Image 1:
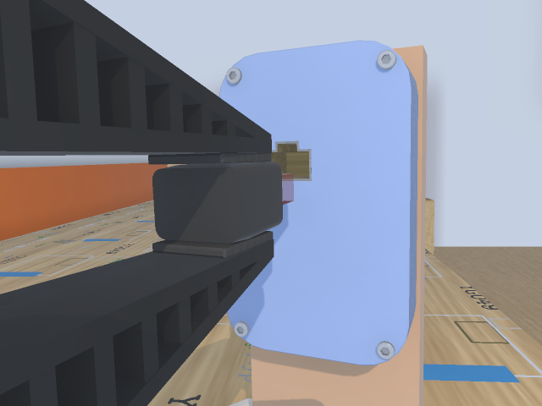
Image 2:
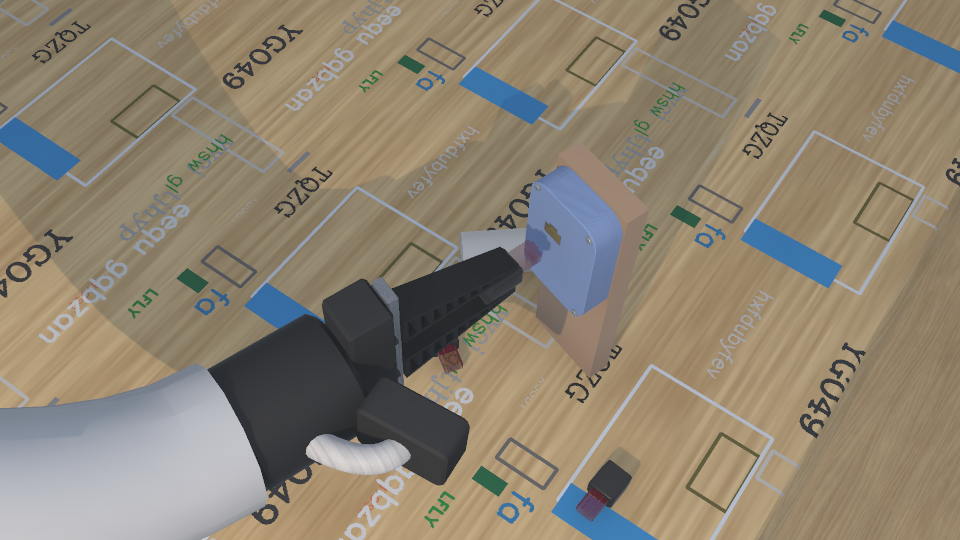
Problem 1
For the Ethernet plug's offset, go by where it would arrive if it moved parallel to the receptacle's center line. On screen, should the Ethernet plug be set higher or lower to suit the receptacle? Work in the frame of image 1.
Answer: higher
